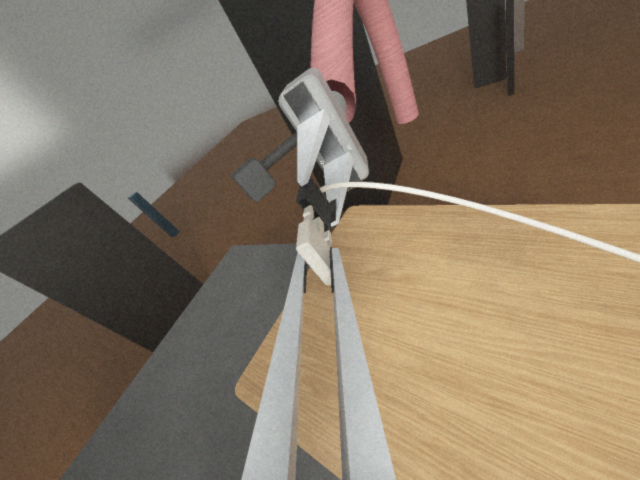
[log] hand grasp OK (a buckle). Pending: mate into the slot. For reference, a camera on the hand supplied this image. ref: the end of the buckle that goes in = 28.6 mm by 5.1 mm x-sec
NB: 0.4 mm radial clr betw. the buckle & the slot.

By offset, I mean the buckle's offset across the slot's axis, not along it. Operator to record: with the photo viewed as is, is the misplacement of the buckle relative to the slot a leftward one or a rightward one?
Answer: Rightward
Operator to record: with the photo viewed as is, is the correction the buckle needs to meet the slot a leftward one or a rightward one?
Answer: Leftward
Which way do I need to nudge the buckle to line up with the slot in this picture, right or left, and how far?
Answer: Left, 3.4 mm
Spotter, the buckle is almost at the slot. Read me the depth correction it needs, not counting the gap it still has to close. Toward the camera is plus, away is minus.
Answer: -1.3 mm
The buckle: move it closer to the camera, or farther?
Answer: Farther
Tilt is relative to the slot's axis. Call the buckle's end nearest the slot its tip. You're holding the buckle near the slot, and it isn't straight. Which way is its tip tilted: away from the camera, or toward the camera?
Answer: away
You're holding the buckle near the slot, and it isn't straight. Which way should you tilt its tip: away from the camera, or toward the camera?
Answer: toward
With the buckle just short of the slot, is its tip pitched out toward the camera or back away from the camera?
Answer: Back away from the camera
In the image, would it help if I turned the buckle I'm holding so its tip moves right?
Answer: Yes
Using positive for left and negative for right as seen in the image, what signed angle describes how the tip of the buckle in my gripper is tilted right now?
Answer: 4°
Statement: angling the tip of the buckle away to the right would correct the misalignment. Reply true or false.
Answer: true
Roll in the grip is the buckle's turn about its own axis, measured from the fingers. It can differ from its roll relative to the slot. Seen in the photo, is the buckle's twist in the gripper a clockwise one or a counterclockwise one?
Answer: It's a counterclockwise twist.
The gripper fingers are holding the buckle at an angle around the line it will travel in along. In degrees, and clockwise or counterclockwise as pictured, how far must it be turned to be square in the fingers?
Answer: 31 degrees, clockwise
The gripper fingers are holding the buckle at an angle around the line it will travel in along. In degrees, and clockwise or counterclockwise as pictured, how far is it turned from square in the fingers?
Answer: 31 degrees, counterclockwise
